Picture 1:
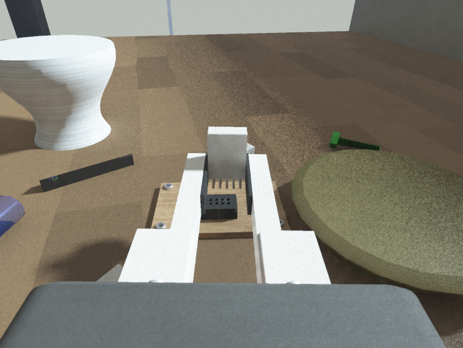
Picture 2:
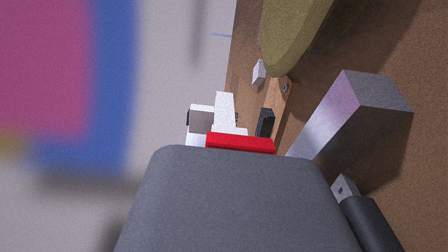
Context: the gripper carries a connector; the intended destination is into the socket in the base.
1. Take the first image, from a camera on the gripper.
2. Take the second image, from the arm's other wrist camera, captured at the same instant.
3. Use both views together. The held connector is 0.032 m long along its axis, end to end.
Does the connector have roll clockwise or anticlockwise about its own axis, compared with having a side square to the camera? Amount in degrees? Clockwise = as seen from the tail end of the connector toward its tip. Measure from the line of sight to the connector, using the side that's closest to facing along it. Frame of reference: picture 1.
0°
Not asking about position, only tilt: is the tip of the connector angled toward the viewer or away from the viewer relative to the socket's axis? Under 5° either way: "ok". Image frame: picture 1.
ok
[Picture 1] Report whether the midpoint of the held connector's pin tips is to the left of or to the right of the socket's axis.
right
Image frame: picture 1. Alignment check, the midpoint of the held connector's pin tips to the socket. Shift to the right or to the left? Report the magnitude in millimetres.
left, 5.8 mm
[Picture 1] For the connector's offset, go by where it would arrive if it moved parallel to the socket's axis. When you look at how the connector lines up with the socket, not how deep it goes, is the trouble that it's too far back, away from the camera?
No
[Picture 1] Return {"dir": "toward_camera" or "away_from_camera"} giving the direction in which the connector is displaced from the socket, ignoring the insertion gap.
{"dir": "toward_camera"}
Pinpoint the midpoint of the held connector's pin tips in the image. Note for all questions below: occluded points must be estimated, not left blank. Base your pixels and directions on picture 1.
(226, 186)
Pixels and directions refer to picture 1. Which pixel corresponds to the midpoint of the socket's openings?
(216, 201)
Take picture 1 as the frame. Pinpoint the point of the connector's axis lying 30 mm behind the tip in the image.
(227, 134)
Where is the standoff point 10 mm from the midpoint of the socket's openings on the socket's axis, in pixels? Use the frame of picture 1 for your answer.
(216, 187)
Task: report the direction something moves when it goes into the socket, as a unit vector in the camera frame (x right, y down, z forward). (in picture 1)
[-0.02, 0.83, 0.55]
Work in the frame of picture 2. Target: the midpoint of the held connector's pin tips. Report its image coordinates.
(236, 123)
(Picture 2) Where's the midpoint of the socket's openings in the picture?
(259, 125)
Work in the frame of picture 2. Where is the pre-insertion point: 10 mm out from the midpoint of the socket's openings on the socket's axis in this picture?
(246, 124)
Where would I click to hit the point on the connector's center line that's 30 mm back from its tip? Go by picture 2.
(193, 118)
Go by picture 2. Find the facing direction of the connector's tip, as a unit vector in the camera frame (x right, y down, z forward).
[0.99, 0.11, 0.08]
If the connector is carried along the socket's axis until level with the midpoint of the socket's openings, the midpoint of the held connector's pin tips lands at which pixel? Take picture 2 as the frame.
(263, 126)
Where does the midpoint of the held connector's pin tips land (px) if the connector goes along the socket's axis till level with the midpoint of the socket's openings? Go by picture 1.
(226, 213)
